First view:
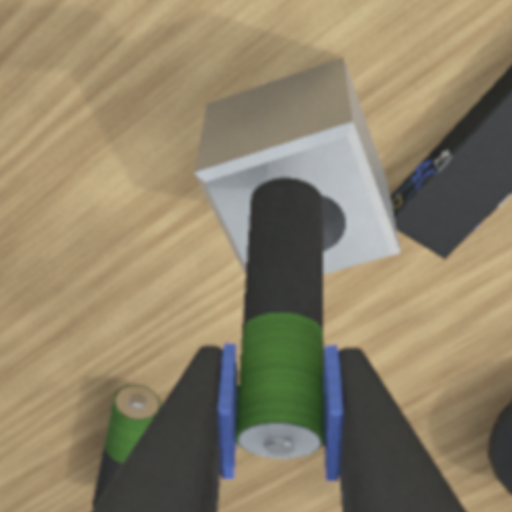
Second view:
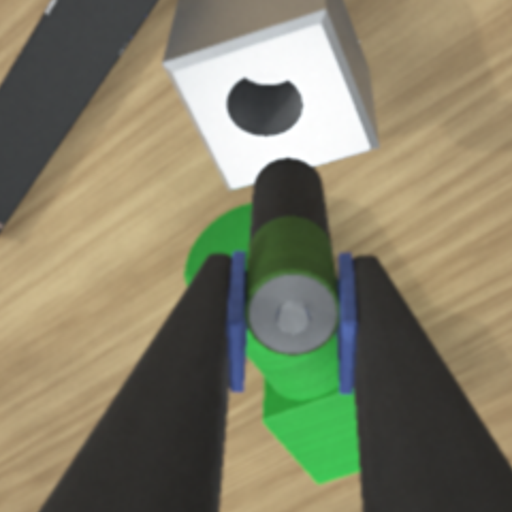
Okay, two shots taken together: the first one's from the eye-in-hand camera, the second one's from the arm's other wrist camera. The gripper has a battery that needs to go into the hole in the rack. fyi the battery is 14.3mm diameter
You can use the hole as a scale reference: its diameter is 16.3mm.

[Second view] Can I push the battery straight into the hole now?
No. Swing the battery's tail end 17° away from the viewer, pivoting on its tip. Shift the battery 5.2 mm to the left and 12.9 mm toward the viewer. Then guide it straight in.
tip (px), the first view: x=286, y=200
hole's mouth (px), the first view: x=308, y=224
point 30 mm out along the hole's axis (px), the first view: x=312, y=316
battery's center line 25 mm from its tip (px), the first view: x=283, y=307
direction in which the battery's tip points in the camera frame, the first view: [0.05, -0.77, 0.64]
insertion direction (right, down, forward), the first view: [0.03, -0.54, 0.84]
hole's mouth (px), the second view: x=264, y=105
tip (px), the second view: x=287, y=188
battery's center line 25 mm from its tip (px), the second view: x=290, y=241
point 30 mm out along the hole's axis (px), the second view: x=259, y=199
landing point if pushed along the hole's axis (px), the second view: x=288, y=157
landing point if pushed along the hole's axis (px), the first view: x=286, y=172
